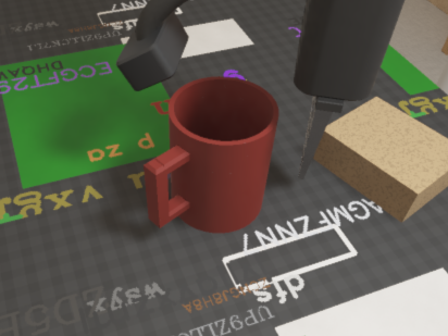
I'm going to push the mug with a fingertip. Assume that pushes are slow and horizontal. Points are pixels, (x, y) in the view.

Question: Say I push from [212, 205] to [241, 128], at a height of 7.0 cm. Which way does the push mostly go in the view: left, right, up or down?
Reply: up

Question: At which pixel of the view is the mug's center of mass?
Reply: [213, 167]

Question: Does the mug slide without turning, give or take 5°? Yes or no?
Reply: No
